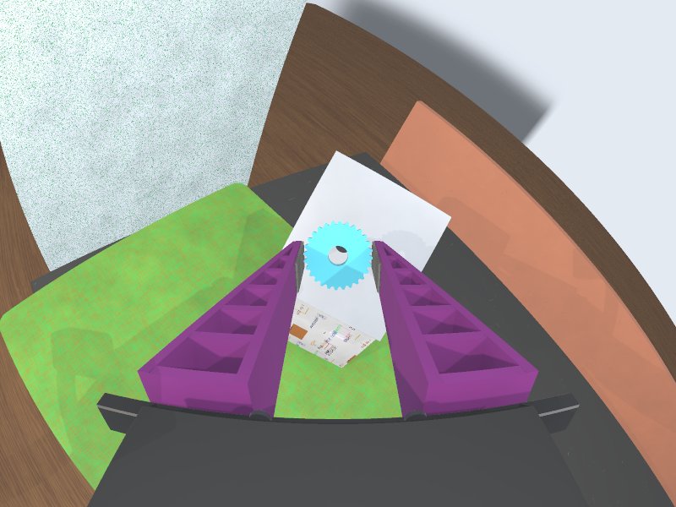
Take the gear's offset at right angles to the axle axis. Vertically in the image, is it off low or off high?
Low
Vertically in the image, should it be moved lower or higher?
Higher
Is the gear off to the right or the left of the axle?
It's off to the left.
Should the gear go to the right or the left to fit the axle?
It should go to the right.
